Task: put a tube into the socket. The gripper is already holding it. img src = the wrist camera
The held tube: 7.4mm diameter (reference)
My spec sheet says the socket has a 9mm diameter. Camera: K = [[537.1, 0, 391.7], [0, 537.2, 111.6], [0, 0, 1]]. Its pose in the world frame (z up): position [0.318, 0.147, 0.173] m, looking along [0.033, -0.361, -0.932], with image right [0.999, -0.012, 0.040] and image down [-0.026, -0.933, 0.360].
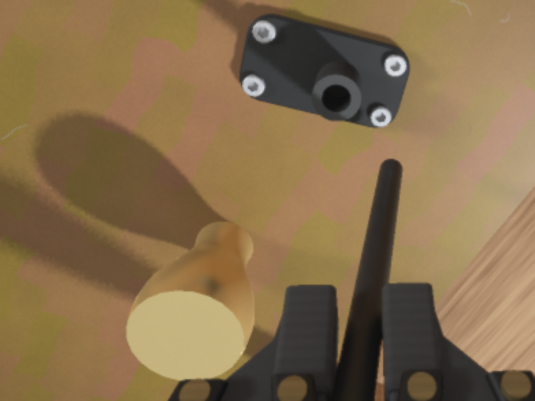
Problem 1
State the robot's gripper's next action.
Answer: Swing the tube's rear end 7° to the right, pivoting on its tip. Shift the tube 17.4 mm to the left and 23.4 mm toward the viewer. Then guide it straight in.

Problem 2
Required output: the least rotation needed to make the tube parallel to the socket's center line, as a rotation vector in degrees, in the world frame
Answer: [0, 7, 0]

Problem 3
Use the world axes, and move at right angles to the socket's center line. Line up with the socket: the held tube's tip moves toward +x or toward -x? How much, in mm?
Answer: 16.3 mm -x

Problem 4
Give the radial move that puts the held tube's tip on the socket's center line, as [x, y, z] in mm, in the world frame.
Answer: [-16.3, 24.2, 0.0]

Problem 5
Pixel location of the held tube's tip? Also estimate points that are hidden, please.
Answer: (391, 169)

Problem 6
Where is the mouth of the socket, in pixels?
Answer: (336, 98)

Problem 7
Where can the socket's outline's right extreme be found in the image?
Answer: (351, 98)

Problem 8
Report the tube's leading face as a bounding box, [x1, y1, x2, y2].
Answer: [379, 158, 402, 179]

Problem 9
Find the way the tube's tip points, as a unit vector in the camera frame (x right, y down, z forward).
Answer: [0.07, -0.35, 0.93]

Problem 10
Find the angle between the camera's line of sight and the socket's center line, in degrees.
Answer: 20

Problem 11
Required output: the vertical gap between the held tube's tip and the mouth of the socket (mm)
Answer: 0.6

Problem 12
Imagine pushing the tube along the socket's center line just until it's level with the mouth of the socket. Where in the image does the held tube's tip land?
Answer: (391, 168)

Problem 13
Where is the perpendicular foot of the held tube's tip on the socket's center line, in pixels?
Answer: (336, 99)
